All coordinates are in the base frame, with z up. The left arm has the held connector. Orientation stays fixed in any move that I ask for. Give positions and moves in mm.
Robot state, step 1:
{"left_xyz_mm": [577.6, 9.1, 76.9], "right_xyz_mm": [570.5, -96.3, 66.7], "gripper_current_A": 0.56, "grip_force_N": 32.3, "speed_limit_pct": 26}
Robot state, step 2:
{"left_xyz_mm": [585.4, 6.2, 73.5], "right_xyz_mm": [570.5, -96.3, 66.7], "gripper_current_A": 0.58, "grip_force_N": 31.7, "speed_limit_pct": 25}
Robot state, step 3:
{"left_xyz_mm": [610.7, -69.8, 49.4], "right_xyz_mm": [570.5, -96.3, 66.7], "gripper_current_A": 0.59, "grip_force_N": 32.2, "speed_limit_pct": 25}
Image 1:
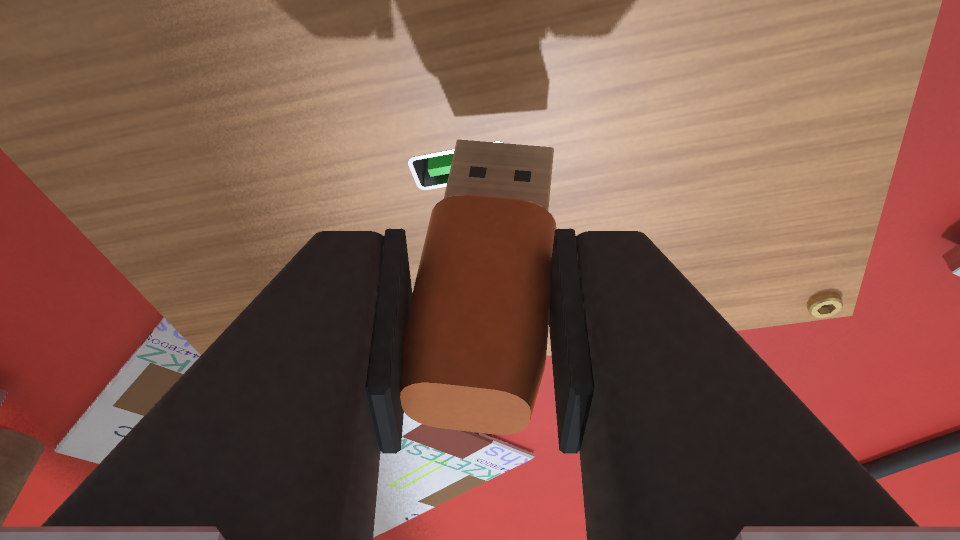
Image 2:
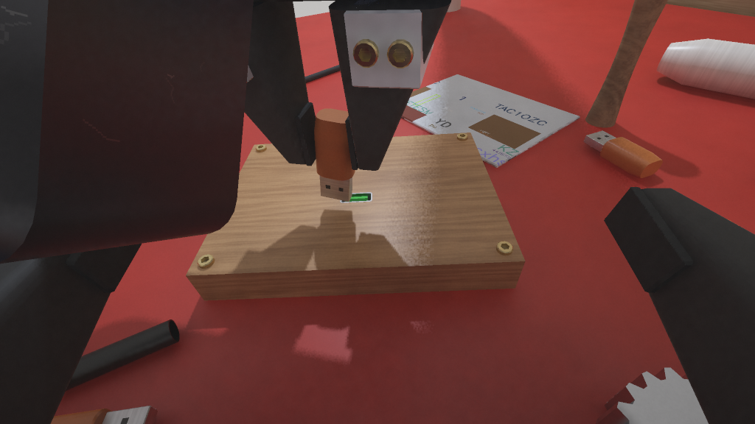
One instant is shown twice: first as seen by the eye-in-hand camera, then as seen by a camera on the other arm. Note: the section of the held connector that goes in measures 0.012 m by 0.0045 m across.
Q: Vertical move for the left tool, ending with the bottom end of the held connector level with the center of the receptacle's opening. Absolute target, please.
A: [610.7, -69.8, 43.4]
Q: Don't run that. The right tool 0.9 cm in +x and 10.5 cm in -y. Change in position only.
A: [9.0, -105.0, 0.0]
